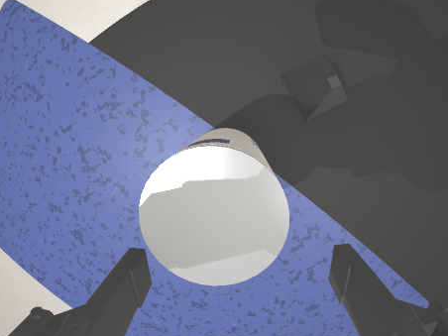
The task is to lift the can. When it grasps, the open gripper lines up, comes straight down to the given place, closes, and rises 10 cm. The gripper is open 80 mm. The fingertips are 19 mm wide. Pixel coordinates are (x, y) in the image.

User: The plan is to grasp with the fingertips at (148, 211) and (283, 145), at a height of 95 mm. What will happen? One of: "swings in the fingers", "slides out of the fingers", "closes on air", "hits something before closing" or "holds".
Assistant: holds
